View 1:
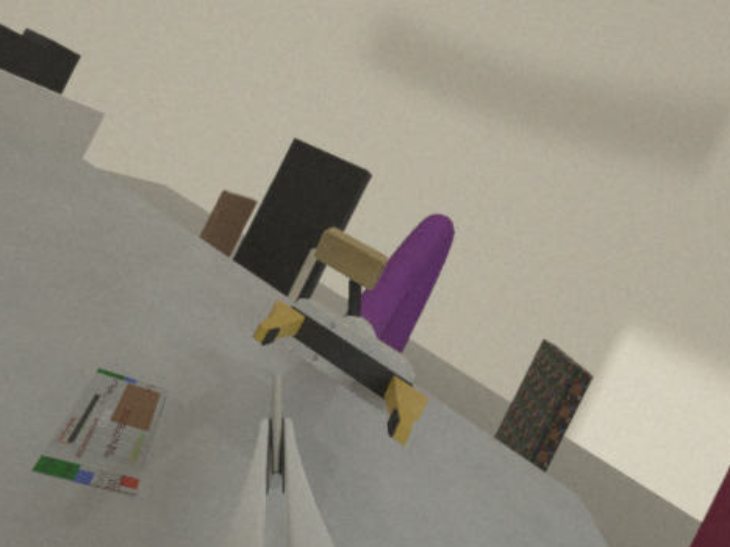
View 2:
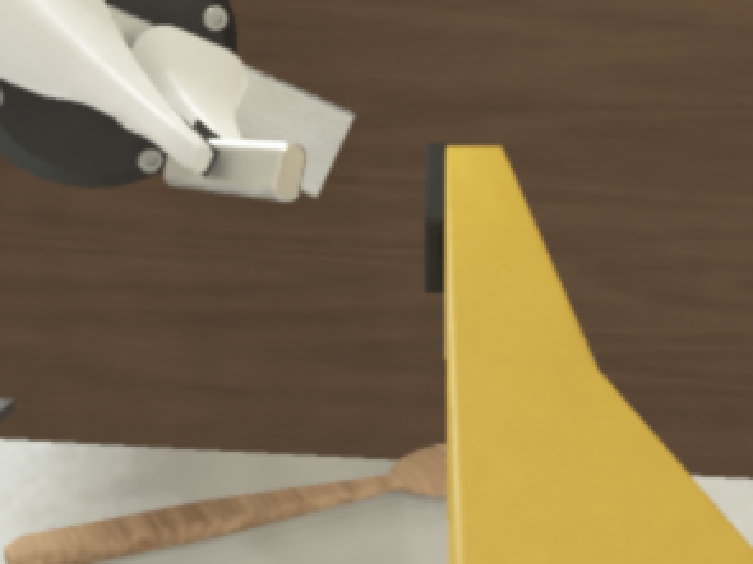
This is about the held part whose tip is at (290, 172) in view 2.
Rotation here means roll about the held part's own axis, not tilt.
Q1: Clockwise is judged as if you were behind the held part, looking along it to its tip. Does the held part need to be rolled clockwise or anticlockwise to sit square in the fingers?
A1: anticlockwise
